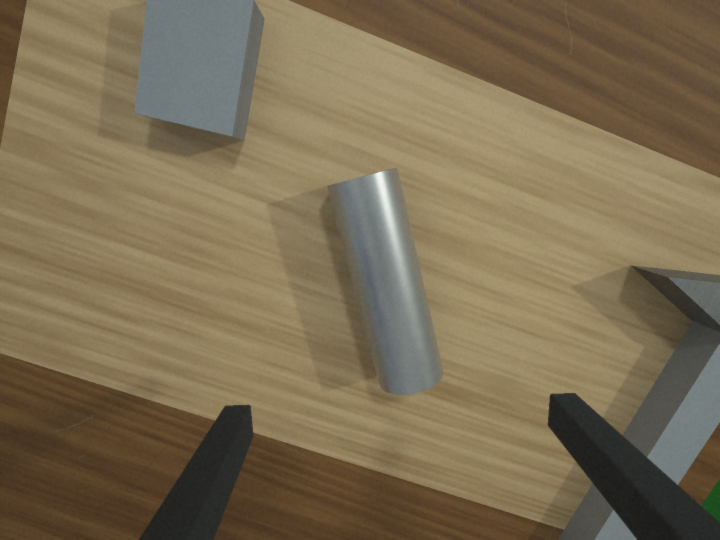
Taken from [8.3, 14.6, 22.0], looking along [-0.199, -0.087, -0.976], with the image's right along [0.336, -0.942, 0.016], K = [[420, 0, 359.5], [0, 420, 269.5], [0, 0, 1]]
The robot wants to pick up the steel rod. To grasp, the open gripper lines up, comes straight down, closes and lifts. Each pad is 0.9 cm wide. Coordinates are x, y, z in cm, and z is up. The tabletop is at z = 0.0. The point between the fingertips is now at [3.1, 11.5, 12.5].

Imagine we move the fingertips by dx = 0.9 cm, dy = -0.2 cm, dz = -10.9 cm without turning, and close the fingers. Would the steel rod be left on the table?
No.

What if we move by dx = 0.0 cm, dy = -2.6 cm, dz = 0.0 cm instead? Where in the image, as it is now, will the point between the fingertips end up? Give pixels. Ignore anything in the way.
[494, 445]

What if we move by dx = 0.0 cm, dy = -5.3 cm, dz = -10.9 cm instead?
[473, 329]

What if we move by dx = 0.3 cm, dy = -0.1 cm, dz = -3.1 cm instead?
[396, 354]

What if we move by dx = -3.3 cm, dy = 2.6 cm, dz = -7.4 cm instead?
[299, 368]
